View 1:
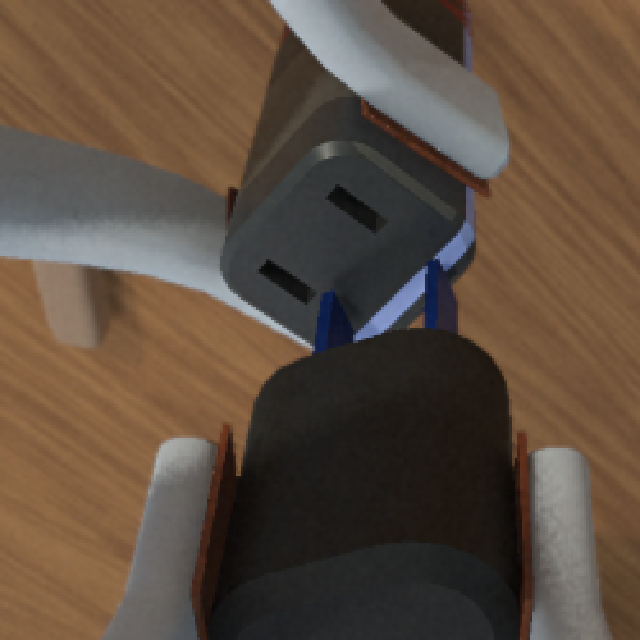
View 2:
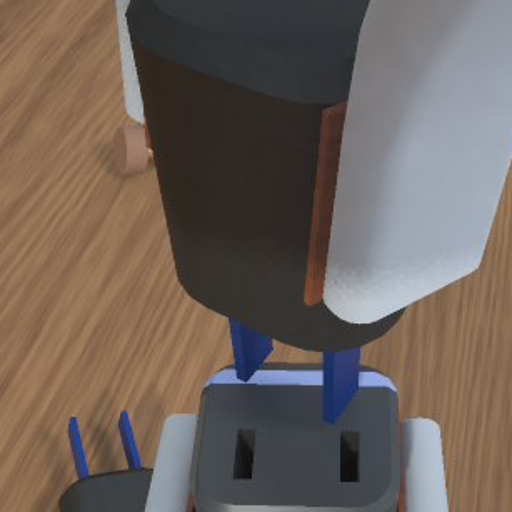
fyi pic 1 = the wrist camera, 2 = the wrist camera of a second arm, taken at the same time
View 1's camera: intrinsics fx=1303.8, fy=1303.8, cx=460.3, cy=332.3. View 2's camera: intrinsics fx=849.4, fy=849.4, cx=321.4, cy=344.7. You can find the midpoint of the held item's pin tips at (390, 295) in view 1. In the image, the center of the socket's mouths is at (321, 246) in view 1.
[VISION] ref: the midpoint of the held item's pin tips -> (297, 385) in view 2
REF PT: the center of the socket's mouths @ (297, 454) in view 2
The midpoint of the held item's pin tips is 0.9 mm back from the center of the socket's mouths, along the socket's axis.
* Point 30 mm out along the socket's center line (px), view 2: (288, 285)
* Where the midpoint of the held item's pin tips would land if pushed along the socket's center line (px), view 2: (297, 389)
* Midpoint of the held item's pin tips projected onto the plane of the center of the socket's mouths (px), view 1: (390, 291)

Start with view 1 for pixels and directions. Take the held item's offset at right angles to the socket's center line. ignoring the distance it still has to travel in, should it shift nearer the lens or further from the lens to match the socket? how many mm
nearer the lens, 5 mm

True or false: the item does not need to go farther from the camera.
True

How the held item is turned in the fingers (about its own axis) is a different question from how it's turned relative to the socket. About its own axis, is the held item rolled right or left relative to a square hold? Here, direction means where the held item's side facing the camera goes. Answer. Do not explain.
Left

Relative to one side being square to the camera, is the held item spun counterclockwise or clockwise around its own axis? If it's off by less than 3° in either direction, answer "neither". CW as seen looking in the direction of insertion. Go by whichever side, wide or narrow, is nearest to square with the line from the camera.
Counterclockwise

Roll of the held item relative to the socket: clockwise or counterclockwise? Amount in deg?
29° clockwise

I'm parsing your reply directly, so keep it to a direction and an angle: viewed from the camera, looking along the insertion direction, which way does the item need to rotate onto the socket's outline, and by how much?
counterclockwise 29°

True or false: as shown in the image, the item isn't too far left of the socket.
True
